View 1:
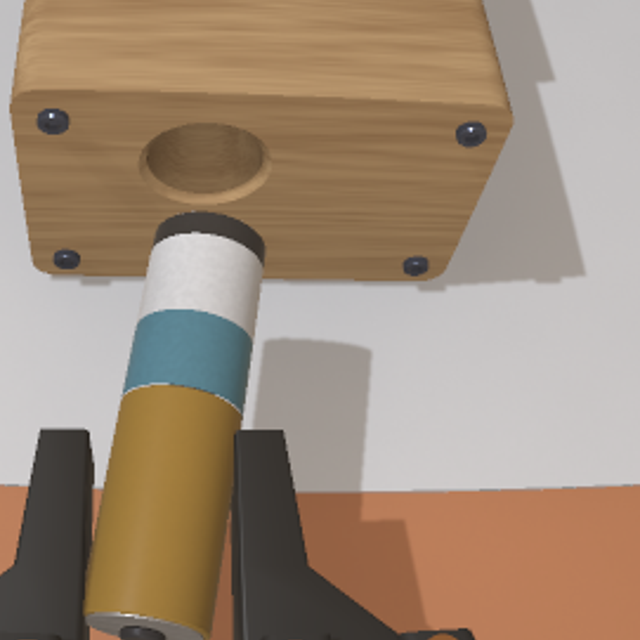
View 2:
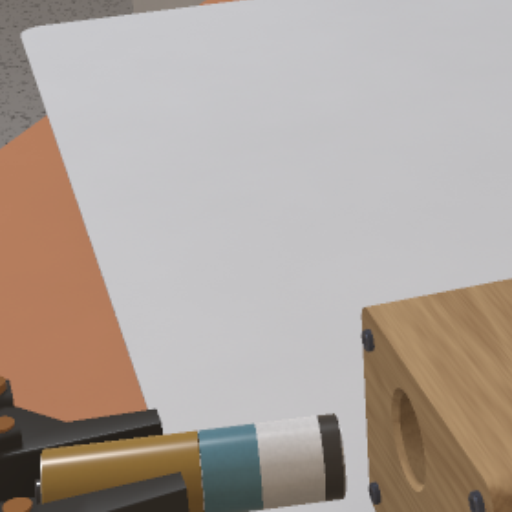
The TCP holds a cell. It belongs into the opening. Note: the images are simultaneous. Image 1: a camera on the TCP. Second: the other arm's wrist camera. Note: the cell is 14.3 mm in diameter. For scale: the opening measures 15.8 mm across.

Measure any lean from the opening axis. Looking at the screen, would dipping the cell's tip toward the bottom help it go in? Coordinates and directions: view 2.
No
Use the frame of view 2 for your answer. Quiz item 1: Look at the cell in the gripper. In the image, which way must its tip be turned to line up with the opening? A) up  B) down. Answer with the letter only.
A
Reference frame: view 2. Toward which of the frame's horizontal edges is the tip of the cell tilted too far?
Toward the bottom edge
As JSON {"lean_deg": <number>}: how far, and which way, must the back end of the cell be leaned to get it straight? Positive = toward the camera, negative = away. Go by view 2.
{"lean_deg": 8}
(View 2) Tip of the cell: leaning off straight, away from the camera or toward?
Toward
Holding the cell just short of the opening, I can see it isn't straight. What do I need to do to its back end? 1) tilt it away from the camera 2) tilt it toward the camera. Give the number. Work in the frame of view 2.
2
